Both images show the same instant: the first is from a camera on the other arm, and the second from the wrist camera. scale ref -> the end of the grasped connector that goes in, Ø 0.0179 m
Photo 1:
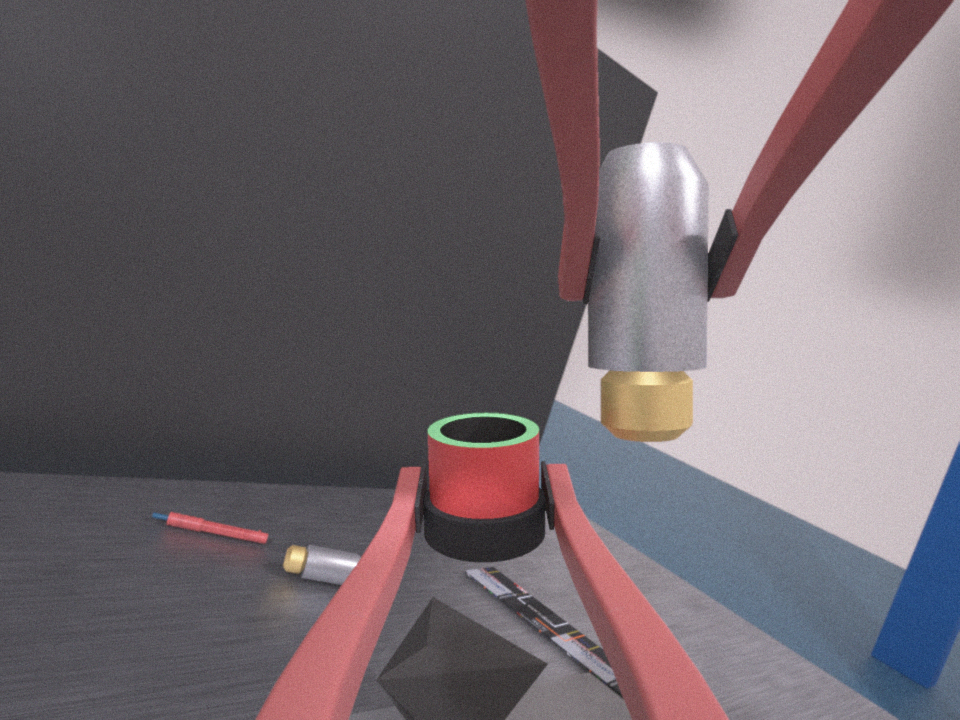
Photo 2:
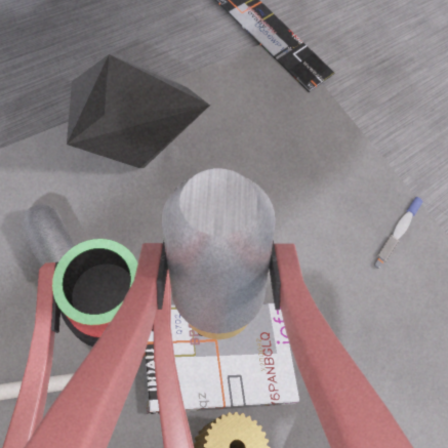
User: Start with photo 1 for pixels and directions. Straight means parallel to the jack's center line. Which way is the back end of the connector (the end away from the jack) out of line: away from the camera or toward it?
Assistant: Away from the camera
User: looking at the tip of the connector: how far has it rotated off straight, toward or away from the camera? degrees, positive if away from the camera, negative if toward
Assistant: -7°
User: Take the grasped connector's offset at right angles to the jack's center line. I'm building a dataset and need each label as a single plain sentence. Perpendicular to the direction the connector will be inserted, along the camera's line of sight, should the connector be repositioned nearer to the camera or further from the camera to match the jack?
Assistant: It should be repositioned further from the camera.
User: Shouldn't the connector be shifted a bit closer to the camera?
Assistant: No
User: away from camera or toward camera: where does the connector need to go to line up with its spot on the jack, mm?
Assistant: away from camera, 4.5 mm
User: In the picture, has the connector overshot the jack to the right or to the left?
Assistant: It has overshot to the right.
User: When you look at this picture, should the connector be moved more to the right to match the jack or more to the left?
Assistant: left
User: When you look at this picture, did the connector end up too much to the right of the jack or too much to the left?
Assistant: right
